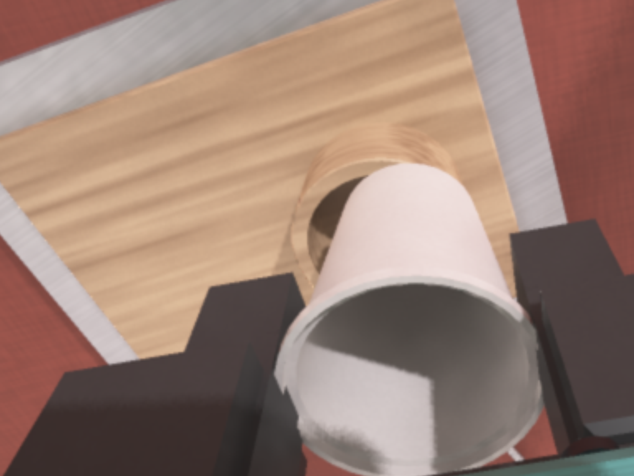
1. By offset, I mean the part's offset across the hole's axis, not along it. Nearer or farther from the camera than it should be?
nearer

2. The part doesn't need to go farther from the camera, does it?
Yes, it does.

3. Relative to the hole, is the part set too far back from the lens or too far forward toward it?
Too far forward toward the lens, 6 mm.

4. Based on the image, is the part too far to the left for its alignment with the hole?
No
